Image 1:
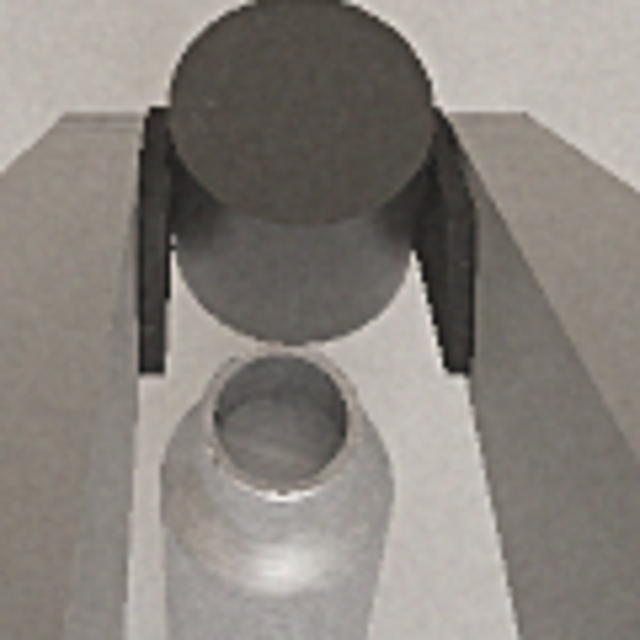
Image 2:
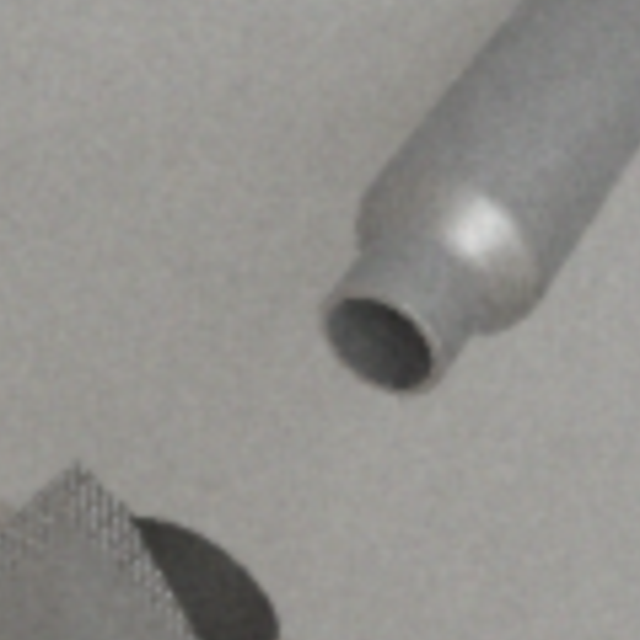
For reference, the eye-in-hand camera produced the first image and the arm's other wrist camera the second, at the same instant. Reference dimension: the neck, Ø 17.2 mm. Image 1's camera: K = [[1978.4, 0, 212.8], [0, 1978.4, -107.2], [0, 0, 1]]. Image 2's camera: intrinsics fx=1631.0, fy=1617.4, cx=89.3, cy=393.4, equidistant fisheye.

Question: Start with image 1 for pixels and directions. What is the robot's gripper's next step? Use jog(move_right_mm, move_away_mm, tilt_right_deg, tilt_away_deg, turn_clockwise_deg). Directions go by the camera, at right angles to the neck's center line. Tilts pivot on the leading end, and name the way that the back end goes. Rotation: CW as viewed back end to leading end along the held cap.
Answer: jog(0.2, 0.0, 0, 0, 0)
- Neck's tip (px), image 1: [281, 417]
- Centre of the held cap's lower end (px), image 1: [292, 234]
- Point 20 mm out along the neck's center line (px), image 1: [287, 337]
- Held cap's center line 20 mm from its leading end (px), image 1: [300, 118]
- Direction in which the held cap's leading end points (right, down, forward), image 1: [0.00, 0.60, 0.80]
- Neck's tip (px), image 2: [379, 344]
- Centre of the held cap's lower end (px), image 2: [195, 587]
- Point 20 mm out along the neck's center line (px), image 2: [296, 453]
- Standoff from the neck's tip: 41.5 mm
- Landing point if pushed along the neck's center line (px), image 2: [380, 345]
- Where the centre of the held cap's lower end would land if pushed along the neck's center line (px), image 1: [279, 417]
